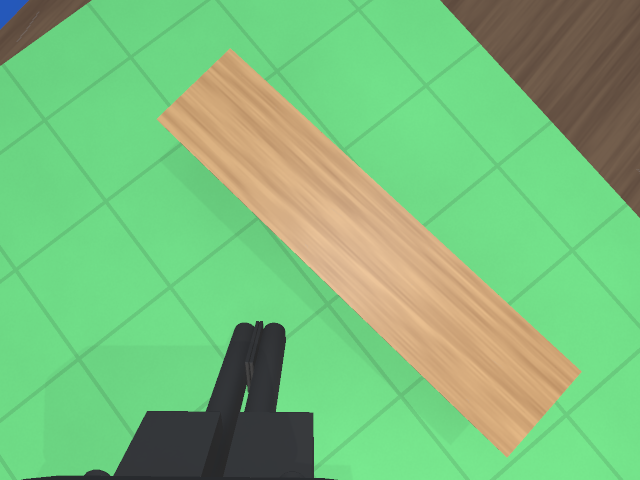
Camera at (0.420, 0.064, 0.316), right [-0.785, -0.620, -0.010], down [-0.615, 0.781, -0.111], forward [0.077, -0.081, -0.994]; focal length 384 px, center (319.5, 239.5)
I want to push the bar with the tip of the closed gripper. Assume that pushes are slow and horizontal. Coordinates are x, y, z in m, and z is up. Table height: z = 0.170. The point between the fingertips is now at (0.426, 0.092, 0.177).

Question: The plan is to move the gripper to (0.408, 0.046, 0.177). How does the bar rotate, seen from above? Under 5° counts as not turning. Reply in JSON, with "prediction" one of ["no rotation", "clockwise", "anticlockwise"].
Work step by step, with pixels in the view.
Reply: The push goes from (260, 334) to (382, 265).
In the view, it goes mostly right.
The center of mass is at (356, 244).
The push's line passes below the center of mass.
Pushing right, below the center of mass, turns it counterclockwise.
Answer: {"prediction": "anticlockwise"}

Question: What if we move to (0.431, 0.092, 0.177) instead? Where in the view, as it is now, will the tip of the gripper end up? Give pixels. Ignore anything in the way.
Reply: (251, 326)
